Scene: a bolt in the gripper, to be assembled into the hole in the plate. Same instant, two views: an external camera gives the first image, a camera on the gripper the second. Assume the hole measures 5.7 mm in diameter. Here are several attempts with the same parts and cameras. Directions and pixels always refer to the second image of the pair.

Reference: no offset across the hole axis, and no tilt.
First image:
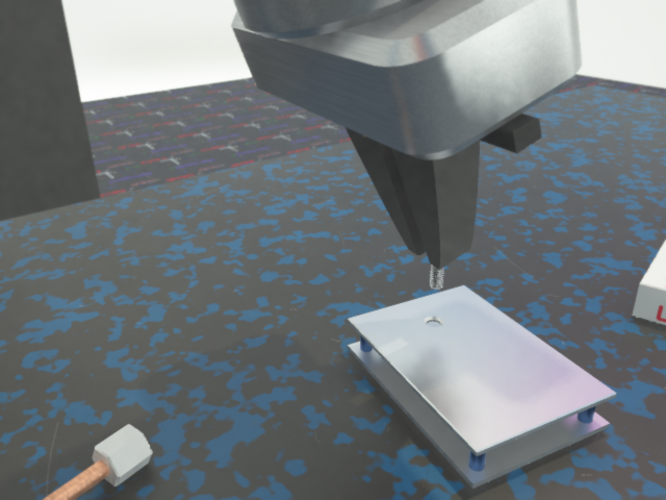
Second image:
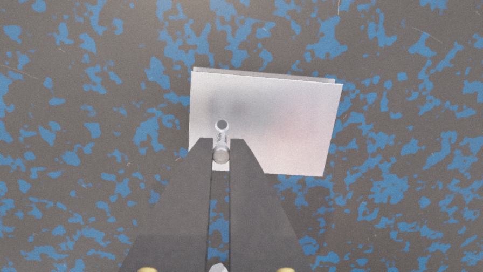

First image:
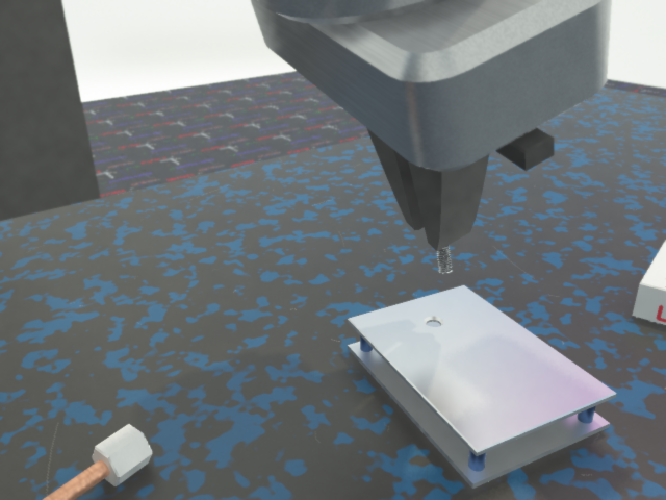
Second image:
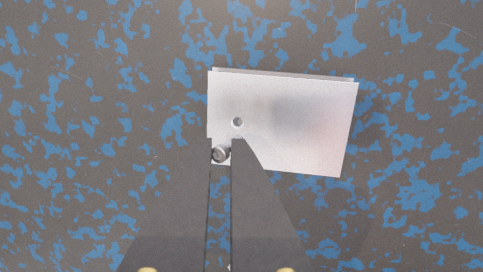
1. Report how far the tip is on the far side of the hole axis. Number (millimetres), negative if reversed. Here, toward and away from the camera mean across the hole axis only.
-1.6
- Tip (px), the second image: (239, 138)

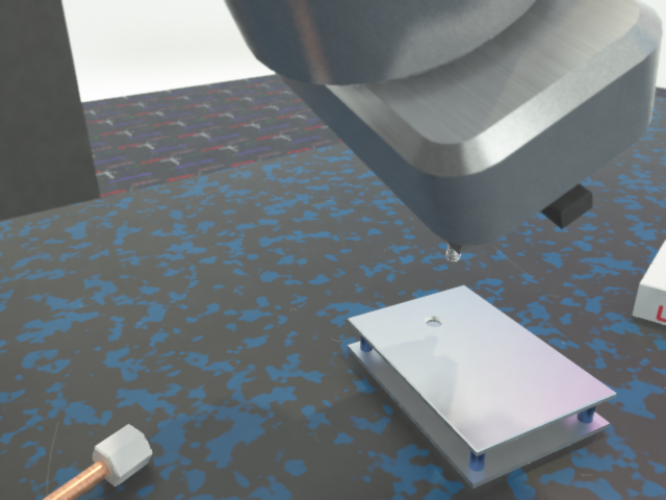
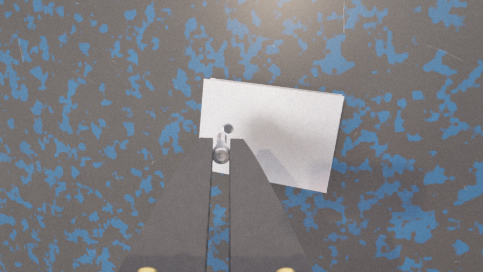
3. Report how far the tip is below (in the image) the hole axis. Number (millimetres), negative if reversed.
-2.3
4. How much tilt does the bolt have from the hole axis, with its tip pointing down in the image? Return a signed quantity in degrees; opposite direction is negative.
-10
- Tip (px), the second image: (221, 136)

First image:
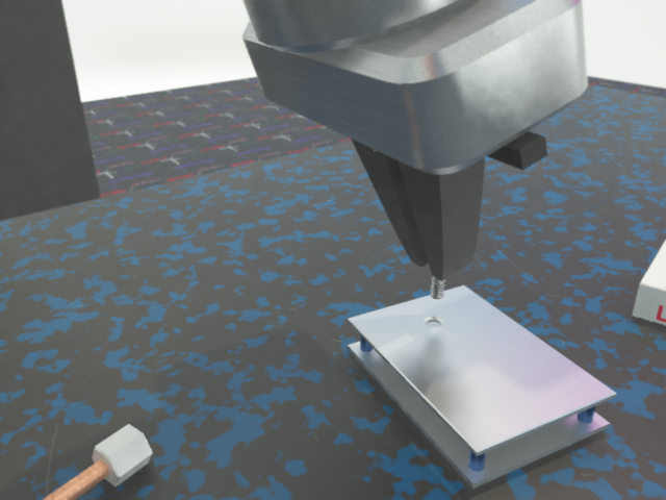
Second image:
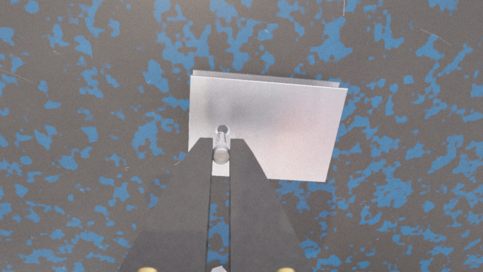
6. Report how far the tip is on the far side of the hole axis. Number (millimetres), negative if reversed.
-1.4
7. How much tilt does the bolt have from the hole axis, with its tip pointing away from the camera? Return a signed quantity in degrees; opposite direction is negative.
1
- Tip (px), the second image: (220, 136)

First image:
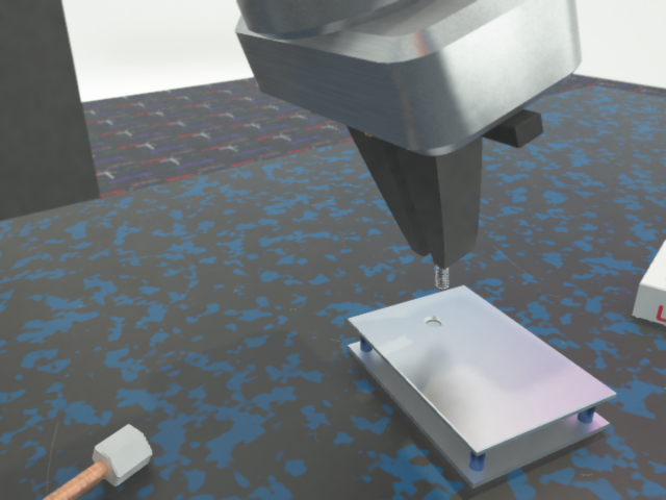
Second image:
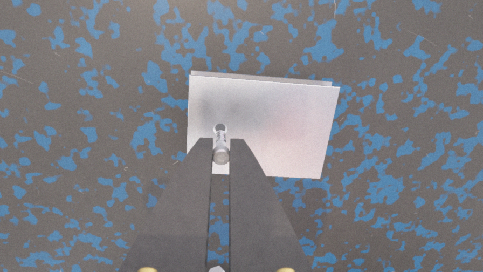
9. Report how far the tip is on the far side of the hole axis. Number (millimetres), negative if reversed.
-2.9
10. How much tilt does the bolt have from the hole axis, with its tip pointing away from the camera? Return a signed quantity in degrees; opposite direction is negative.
-4
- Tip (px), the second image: (220, 134)

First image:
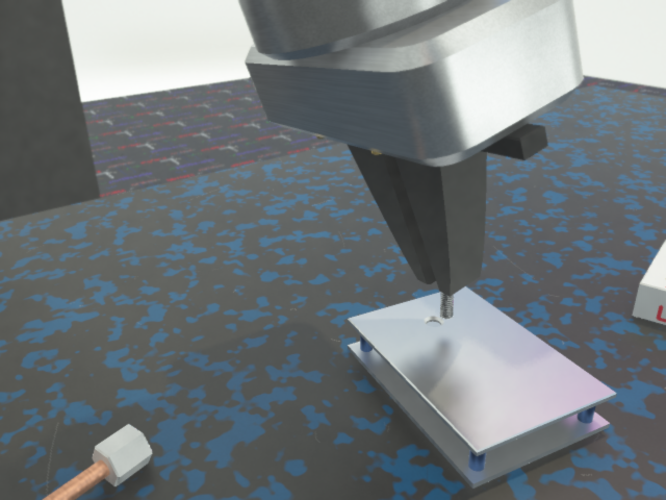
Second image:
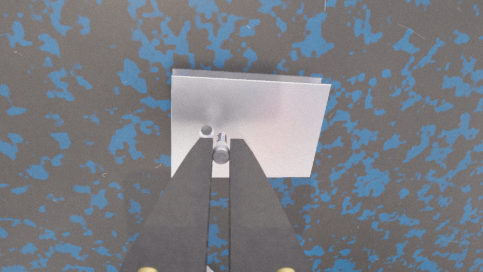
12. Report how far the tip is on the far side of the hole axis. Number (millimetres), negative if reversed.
1.3
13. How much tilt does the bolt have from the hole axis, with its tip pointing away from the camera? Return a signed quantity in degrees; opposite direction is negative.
4
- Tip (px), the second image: (221, 136)
